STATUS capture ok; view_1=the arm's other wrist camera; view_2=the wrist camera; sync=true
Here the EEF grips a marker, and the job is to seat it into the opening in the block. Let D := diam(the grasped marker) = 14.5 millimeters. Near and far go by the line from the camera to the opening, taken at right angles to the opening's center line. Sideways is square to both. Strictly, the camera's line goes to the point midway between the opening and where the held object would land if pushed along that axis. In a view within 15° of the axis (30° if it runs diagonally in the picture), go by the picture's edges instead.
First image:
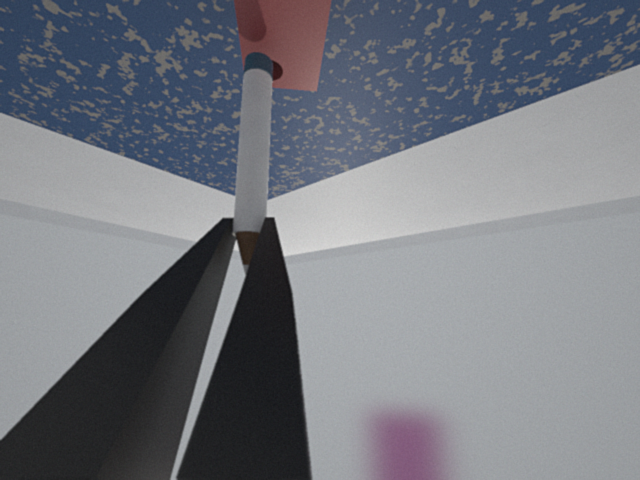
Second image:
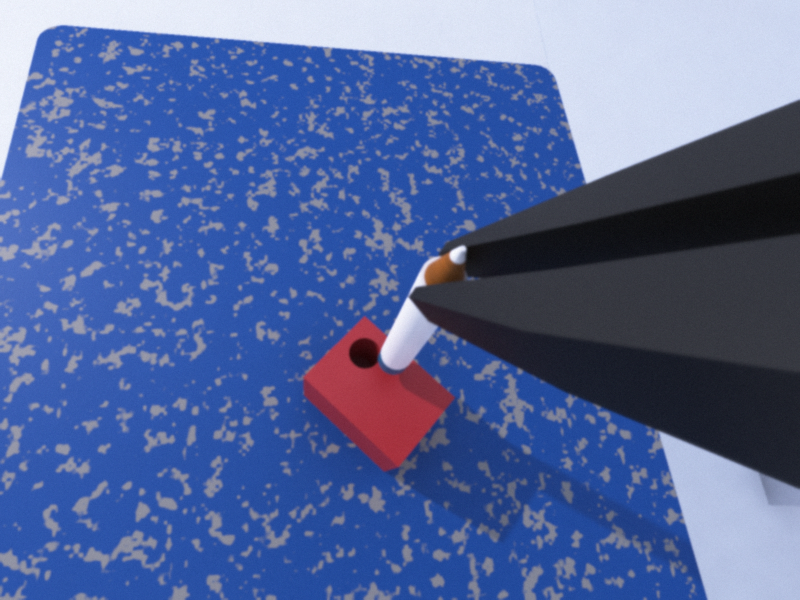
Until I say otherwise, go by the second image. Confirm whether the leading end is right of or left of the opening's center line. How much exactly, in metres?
0.0137 m right
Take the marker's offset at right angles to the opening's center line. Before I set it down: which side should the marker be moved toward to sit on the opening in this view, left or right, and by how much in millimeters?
Left, 13.7 millimeters
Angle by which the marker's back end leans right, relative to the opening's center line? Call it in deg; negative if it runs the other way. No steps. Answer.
0
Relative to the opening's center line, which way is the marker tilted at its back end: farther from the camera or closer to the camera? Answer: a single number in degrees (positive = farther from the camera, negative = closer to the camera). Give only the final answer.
0
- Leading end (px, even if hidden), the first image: [258, 61]
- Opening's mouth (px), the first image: [269, 70]
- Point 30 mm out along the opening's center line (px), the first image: [267, 116]
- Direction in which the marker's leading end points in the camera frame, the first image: [0.00, -0.97, 0.26]
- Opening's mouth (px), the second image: [364, 353]
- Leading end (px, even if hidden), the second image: [392, 360]
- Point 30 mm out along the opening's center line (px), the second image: [372, 334]
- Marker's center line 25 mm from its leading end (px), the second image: [402, 345]
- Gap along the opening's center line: 0.0072 m
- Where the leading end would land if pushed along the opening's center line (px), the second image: [390, 364]
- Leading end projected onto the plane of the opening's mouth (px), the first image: [259, 50]
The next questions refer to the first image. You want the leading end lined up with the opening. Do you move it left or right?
Right
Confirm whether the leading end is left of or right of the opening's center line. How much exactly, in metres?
0.0057 m left
